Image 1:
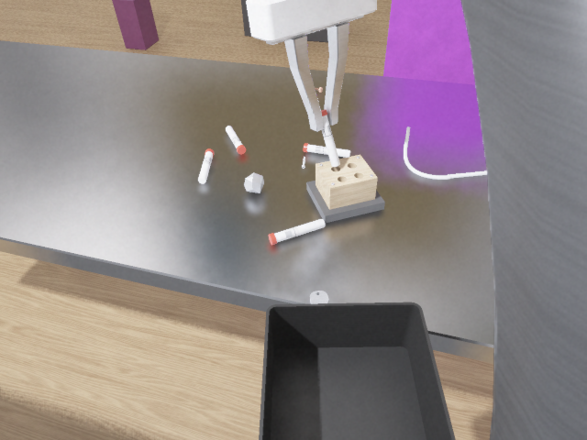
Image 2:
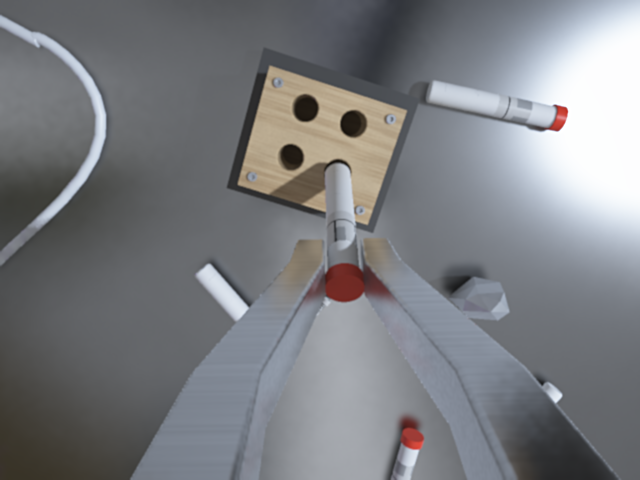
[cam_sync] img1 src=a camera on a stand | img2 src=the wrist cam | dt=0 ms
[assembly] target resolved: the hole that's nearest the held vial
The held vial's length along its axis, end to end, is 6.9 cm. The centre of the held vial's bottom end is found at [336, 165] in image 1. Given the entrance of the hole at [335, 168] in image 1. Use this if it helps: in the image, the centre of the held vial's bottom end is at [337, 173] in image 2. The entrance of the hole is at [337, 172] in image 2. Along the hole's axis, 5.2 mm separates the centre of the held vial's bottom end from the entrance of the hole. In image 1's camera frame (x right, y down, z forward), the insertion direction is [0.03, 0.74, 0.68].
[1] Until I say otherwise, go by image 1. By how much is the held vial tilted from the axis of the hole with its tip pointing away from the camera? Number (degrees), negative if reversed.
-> -21
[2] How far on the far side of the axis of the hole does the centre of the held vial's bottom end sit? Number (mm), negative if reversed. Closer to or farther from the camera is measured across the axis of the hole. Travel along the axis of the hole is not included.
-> 0.0
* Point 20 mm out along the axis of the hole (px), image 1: [336, 155]
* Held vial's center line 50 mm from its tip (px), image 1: [325, 126]
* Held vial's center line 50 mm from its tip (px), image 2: [342, 249]
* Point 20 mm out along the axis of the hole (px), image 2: [339, 177]
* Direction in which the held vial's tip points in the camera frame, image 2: [0.00, -0.66, 0.75]
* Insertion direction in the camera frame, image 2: [0.01, -0.25, 0.97]
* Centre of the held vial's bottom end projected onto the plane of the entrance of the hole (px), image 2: [337, 171]
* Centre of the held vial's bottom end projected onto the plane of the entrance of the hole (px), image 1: [336, 168]
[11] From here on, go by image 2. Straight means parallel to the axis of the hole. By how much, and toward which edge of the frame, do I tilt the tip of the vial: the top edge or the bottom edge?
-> 27° toward the bottom edge
